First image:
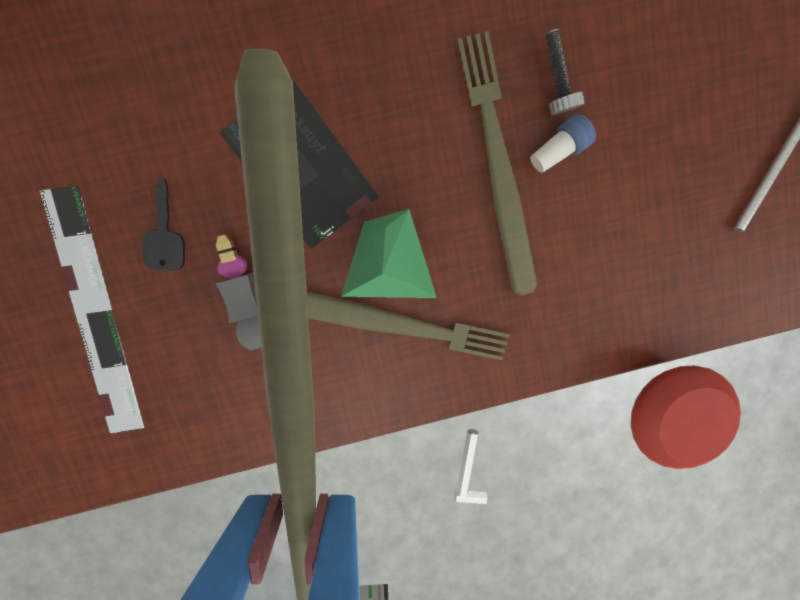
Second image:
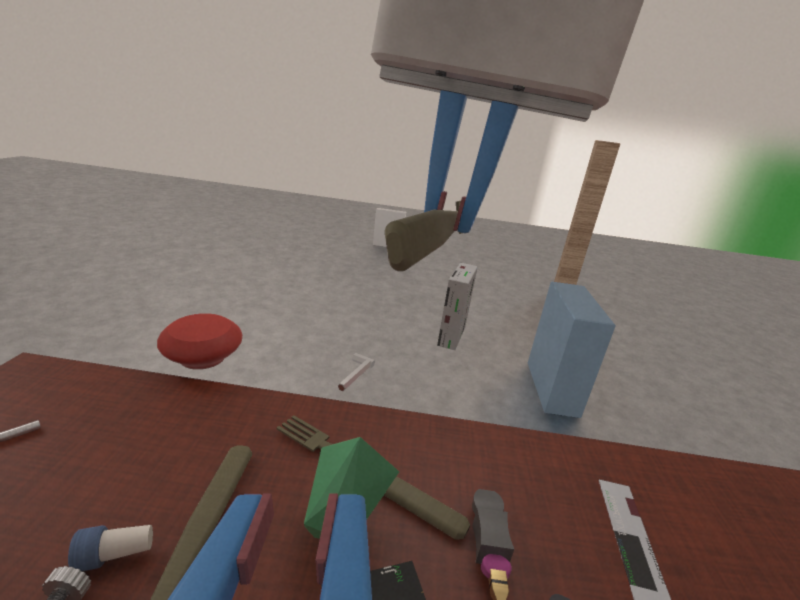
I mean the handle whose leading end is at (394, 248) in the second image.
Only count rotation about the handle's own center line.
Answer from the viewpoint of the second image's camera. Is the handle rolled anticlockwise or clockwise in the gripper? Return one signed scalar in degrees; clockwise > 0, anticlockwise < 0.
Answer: -22
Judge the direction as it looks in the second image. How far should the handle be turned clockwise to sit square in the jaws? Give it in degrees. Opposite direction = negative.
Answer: 22
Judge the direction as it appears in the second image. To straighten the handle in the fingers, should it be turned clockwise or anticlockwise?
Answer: clockwise
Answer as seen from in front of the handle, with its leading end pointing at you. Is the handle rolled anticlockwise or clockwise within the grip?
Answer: anticlockwise
